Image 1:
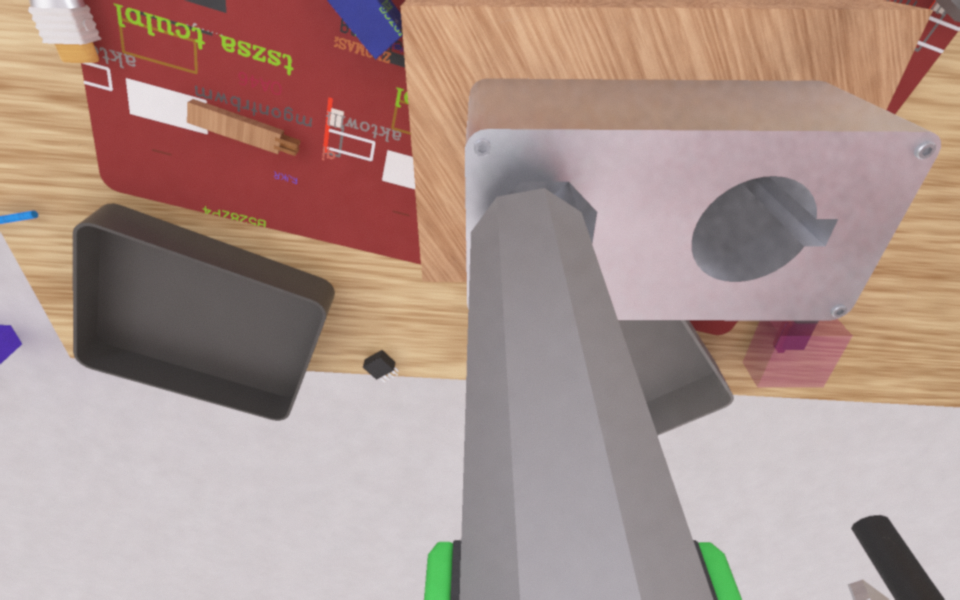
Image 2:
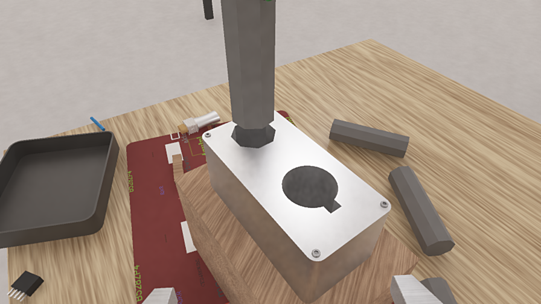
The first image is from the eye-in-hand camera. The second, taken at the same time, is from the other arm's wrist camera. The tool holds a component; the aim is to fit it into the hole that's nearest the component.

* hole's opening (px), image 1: (541, 231)
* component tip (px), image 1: (528, 241)
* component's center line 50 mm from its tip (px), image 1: (544, 347)
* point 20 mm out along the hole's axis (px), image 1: (547, 262)
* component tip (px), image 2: (253, 115)
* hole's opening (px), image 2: (253, 133)
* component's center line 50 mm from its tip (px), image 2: (251, 62)
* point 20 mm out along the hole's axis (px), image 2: (252, 114)
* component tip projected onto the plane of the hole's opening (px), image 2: (253, 128)
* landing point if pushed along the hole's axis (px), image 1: (525, 221)
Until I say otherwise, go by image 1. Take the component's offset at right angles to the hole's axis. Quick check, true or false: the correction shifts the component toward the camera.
False
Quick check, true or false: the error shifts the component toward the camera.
True
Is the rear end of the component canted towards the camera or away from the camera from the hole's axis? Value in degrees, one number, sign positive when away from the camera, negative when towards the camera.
0
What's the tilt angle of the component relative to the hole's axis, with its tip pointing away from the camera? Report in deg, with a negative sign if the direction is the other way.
0
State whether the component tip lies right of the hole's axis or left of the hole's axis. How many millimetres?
left, 5 mm
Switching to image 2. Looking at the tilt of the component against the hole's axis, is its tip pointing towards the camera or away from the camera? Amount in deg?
0°
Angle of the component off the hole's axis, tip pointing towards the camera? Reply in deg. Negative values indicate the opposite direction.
0
